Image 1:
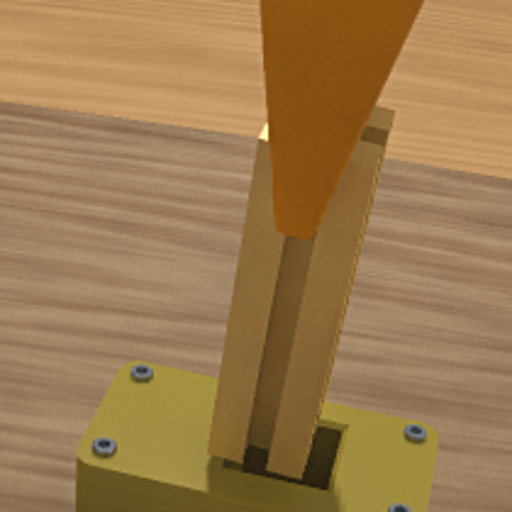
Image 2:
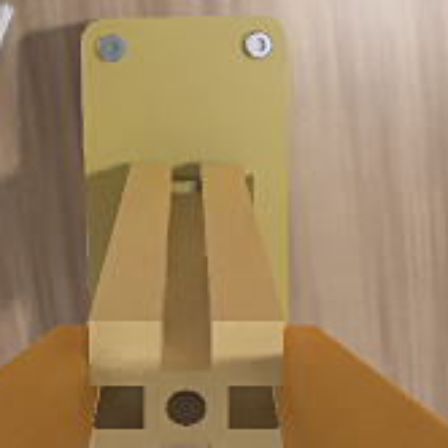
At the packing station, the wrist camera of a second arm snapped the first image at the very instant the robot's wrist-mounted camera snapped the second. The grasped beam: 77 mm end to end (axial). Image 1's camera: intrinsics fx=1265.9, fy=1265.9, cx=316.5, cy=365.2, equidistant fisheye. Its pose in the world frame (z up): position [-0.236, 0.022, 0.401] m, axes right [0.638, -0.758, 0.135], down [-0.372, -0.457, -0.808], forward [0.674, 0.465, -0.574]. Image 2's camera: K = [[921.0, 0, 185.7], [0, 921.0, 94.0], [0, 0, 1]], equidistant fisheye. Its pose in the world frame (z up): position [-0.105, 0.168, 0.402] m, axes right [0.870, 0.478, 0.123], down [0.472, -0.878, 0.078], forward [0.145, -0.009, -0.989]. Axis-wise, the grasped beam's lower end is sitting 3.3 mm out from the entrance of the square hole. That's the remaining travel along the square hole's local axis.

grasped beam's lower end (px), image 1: (265, 433)
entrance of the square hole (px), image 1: (287, 445)
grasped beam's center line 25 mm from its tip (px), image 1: (283, 345)
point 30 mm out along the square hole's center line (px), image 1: (306, 328)
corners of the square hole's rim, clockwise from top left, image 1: (250, 406), (343, 427), (327, 487), (228, 465)
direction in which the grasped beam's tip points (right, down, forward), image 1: [-0.17, 0.72, 0.67]
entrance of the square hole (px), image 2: (193, 236)
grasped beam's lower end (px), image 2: (186, 215)
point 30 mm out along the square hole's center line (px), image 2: (218, 279)
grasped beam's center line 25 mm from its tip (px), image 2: (186, 257)
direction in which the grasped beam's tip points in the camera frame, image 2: [0.00, -0.14, 0.99]
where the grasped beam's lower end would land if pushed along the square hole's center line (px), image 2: (184, 212)
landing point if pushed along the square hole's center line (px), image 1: (263, 445)

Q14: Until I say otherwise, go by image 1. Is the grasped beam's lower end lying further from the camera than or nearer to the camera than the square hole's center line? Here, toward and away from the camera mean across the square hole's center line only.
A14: nearer

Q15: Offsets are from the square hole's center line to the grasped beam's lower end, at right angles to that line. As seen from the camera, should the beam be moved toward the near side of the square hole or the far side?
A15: far

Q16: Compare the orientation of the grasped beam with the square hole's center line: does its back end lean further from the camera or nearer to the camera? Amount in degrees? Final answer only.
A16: 7 degrees nearer

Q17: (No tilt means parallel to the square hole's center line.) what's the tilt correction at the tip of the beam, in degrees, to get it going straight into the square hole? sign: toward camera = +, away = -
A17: +7°

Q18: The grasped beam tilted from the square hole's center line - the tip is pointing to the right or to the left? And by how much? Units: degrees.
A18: 2 degrees left
